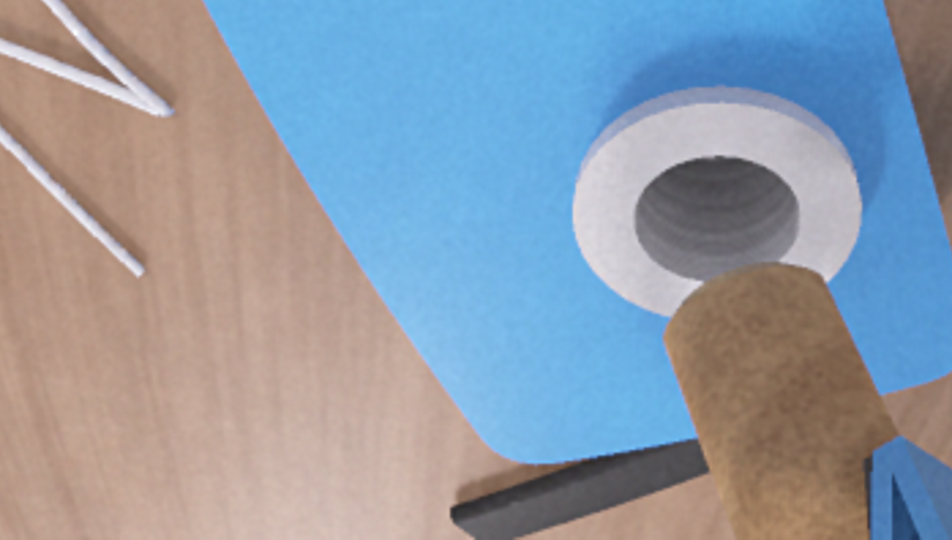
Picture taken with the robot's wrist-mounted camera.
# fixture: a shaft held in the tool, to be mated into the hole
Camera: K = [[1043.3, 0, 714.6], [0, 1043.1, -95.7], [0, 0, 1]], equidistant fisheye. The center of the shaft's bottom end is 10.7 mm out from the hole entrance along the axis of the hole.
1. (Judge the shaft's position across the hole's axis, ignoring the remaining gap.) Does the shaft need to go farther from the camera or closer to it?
Closer to the camera, by 2 mm.

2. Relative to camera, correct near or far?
Near

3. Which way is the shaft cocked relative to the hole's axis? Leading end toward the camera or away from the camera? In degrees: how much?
toward, 16.2°

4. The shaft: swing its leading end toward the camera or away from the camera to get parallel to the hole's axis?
away

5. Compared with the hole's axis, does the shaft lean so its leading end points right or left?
left

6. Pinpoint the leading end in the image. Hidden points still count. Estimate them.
(740, 301)

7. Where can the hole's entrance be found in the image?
(717, 222)

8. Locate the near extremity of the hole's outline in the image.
(714, 156)

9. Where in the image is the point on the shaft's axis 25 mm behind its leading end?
(827, 507)

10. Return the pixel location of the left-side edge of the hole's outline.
(634, 225)

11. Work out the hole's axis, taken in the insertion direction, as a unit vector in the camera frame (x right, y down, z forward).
[-0.02, -0.38, 0.92]

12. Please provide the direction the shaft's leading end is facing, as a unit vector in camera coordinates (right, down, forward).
[-0.32, -0.58, 0.75]

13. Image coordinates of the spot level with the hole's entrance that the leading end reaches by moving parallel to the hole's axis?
(736, 236)

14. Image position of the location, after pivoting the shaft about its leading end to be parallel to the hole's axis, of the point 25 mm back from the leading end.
(749, 489)
